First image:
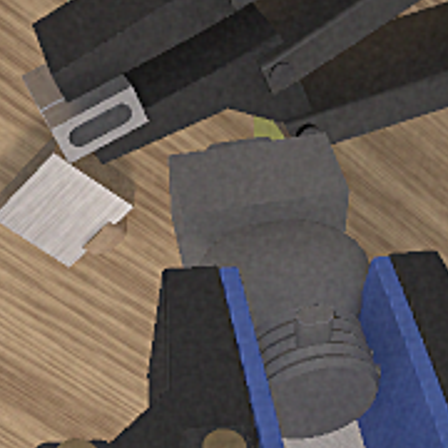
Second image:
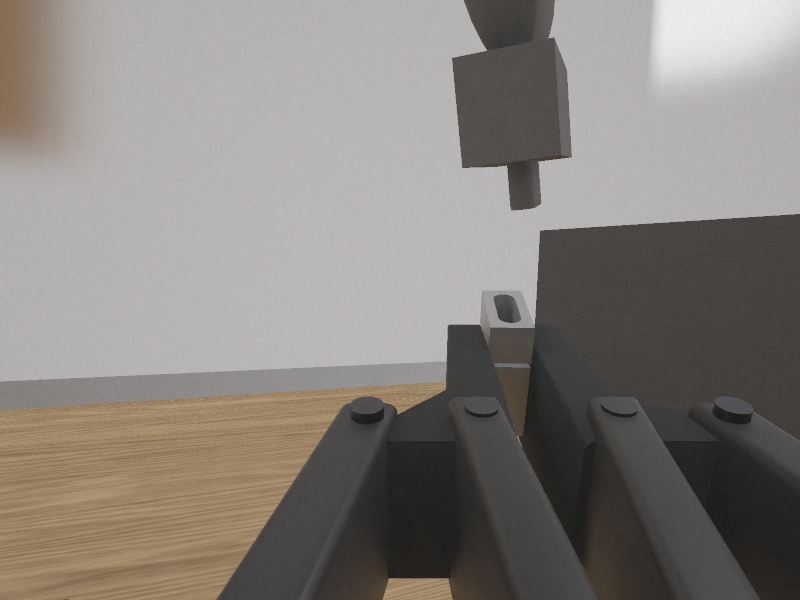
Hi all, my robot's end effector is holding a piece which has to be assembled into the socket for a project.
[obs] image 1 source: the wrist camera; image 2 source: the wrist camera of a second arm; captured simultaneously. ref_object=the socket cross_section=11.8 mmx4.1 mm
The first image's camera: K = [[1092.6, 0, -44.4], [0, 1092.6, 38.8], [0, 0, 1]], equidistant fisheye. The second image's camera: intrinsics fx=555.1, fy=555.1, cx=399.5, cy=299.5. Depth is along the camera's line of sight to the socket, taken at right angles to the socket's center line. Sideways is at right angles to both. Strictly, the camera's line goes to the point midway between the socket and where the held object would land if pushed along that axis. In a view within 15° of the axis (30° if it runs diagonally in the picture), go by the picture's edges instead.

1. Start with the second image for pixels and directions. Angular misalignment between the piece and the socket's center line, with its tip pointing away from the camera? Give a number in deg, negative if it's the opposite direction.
-12.4

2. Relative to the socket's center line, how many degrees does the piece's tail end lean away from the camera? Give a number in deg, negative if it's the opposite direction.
12.4

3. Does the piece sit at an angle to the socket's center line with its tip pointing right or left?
Right

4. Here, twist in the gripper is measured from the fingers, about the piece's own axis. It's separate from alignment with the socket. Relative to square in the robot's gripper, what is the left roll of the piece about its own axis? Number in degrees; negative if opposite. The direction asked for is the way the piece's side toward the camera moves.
-7.3

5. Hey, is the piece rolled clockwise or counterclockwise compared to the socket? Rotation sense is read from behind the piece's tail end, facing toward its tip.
Clockwise

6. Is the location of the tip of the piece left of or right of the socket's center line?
Right

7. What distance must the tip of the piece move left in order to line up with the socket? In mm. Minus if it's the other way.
1.6

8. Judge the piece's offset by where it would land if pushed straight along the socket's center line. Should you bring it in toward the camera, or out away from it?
Out away from it

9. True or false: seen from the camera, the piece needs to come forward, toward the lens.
False
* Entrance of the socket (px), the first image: (100, 125)
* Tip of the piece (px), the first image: (238, 147)
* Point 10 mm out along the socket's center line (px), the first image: (117, 151)
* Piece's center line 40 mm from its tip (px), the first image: (300, 347)
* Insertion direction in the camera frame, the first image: [-0.17, -0.36, 0.92]
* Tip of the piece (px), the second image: (526, 207)
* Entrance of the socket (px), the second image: (506, 307)
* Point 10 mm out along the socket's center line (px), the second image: (511, 257)
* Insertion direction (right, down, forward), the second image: [0.00, 0.90, 0.43]
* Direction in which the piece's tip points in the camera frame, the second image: [0.12, 0.97, 0.20]
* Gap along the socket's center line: 23.7 mm
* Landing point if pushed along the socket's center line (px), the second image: (512, 352)
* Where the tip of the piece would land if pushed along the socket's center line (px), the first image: (185, 86)

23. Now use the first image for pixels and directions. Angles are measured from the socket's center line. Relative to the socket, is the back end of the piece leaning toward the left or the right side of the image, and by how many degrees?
Toward the left side, 14.9 degrees

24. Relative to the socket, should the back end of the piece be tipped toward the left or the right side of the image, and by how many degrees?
Toward the right side, 14.9 degrees
